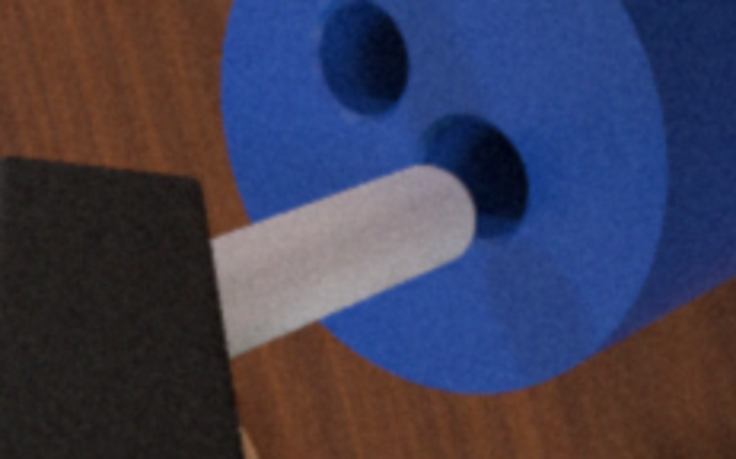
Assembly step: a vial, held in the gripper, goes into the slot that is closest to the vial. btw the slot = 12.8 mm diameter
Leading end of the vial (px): (436, 211)
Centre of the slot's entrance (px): (468, 181)
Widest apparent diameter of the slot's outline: 125 px
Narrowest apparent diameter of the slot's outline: 99 px
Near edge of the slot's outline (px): (517, 161)
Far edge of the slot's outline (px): (424, 199)
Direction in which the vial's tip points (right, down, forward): [0.81, -0.25, 0.53]
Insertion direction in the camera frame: [0.81, -0.25, 0.53]
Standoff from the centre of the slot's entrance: 6.7 mm
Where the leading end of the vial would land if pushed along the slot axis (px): (478, 194)
